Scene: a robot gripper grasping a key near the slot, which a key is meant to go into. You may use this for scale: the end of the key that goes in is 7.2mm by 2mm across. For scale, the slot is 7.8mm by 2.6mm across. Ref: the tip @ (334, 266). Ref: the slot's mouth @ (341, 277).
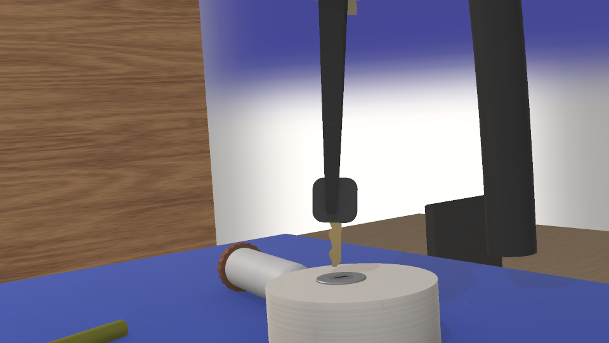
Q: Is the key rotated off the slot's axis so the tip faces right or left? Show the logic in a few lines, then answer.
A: Tip at (334, 266)
20 mm back along its center line: (334, 228)
If it were straight, that would be at (332, 229)
The difference has a component of 2.6 px right
At about 1.9 px/mm, that's 2.6 / 1.9 = 1.4 mm
Its top leans asin(1.4 / 20) = 4° that way, so its tip points left
=> Left

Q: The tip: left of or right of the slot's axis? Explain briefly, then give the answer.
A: Tip at (334, 266), slot at (341, 277)
Gap along the axis ≈ 6.3 mm
Pushed straight in, it lands at (335, 278)
Its miss has a component of 6.0 px left
Scale that way ≈ 1.88 px/mm
Offset = 6.0 / 1.88 = 3.2 mm
=> Left
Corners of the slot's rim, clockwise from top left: (333, 277), (346, 275), (348, 276), (335, 278)
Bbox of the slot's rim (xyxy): [333, 275, 348, 278]
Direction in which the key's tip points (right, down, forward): [-0.01, 1.00, 0.03]
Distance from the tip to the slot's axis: 3.6 mm
